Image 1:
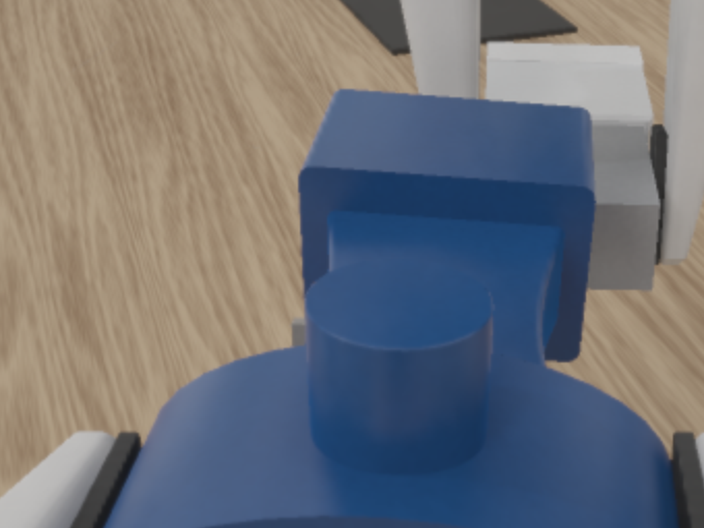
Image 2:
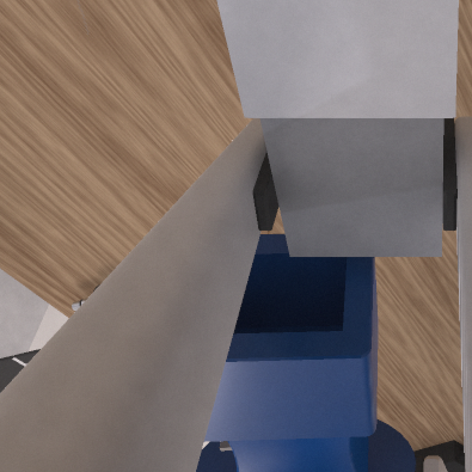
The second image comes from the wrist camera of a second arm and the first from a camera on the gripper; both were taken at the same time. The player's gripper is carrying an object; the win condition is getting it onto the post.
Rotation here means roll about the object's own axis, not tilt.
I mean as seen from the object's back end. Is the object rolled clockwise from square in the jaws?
Yes
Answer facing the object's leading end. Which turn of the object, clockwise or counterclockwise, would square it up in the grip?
Clockwise
